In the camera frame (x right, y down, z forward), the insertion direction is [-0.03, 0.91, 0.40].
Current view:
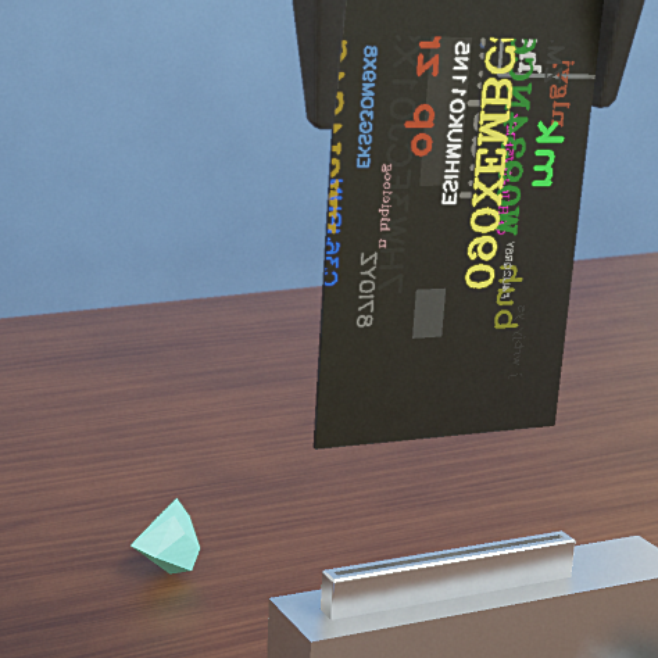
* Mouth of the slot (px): (452, 554)
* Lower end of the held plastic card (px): (438, 437)
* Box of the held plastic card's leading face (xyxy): [319, 425, 549, 449]
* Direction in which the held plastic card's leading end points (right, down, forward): [-0.05, 0.94, 0.35]
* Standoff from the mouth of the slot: 31.2 mm
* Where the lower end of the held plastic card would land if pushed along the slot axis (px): (426, 582)

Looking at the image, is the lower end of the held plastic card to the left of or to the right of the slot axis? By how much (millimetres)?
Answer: Left, 4.8 mm

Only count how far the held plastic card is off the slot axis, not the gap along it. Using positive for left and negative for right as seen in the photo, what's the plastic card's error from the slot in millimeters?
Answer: +4.8 mm

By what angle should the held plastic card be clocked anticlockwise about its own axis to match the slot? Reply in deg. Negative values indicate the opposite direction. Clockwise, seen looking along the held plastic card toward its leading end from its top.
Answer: -1

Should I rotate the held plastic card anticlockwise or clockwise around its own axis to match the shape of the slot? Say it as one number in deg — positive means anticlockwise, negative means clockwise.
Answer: -1

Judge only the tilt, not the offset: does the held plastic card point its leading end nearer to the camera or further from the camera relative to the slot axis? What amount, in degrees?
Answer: Nearer, 4 degrees

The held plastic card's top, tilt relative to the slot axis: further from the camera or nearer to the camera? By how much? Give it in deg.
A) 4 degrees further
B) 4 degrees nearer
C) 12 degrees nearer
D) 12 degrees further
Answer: A

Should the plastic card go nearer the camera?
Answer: No

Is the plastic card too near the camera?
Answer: Yes
